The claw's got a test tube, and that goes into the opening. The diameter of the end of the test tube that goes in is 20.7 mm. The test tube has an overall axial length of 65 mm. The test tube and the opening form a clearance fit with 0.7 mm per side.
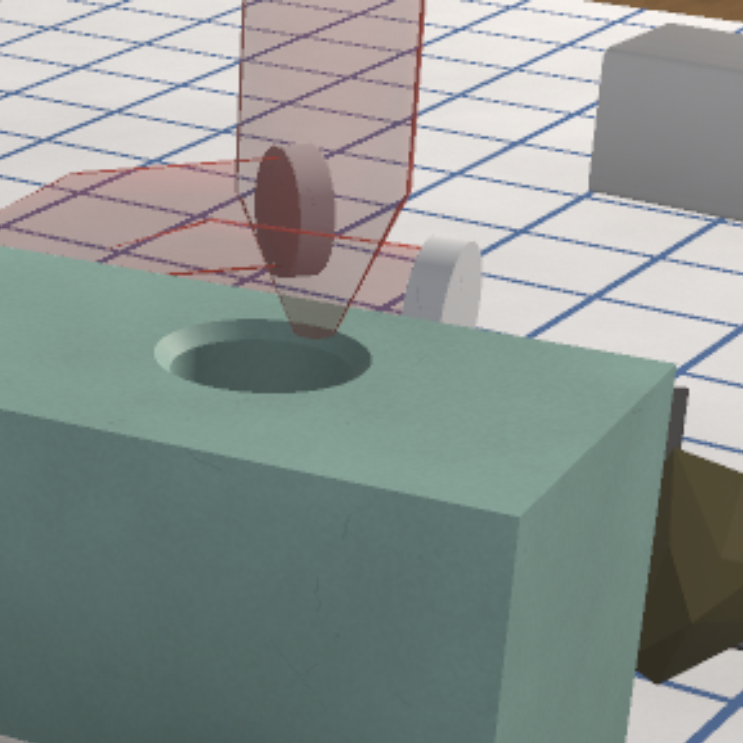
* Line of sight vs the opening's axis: 70°
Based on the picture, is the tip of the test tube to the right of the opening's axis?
Yes
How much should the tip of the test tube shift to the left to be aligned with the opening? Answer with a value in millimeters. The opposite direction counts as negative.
6.0
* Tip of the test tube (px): (314, 330)
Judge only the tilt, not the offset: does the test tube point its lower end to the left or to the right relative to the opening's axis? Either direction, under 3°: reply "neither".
neither
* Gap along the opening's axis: 1.3 mm
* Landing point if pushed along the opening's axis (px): (313, 340)
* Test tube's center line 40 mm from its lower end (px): (333, 9)
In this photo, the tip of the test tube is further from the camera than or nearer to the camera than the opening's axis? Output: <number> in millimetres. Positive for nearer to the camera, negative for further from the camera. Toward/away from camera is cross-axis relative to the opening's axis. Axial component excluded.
-5.9
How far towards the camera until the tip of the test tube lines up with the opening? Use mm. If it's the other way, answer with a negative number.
5.9
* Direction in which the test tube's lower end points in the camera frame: [0.05, 0.86, 0.51]
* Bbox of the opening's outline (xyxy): [170, 324, 354, 387]
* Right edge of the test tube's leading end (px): (335, 331)
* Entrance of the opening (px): (262, 354)
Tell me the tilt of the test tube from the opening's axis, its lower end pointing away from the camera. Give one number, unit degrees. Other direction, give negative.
4
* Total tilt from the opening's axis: 4°
